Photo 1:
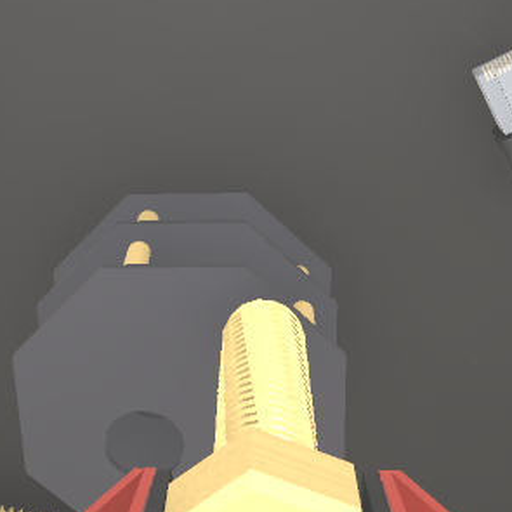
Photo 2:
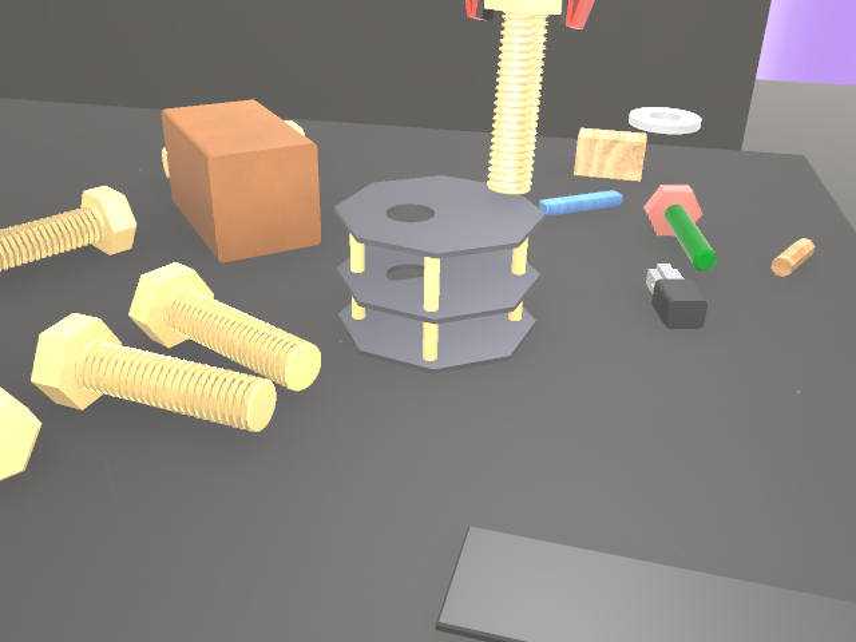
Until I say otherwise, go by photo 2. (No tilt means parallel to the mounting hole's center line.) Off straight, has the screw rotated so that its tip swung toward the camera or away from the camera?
Toward the camera

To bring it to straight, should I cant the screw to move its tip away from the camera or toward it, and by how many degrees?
Tip away from the camera, 4°

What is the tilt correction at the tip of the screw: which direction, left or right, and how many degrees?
Right, 2°

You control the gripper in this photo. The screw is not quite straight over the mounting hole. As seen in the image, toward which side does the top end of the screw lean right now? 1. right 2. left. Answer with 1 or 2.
1

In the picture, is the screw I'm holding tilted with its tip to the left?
Yes

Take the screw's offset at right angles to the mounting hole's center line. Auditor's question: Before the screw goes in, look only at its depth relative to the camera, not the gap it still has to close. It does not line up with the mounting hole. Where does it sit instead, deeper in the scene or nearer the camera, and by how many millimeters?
Deeper in the scene, 16.6 mm

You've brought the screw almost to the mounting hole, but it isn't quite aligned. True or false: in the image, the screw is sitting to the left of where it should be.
False
